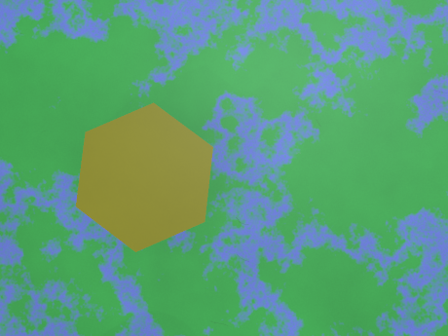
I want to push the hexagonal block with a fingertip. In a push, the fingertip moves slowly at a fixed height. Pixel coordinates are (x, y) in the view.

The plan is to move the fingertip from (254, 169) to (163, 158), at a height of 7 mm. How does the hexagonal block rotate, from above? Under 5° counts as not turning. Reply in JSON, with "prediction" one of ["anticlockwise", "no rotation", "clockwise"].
{"prediction": "anticlockwise"}
